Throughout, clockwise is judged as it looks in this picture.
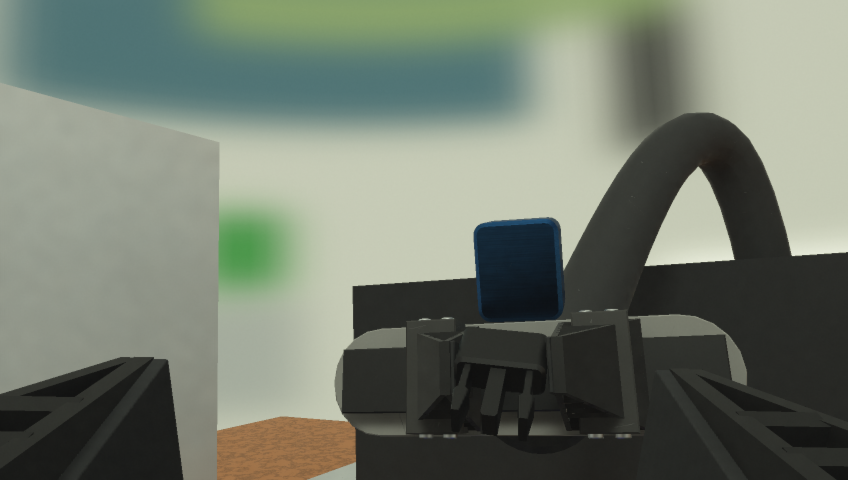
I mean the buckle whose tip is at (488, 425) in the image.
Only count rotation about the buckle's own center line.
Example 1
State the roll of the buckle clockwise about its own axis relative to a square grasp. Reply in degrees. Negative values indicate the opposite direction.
8
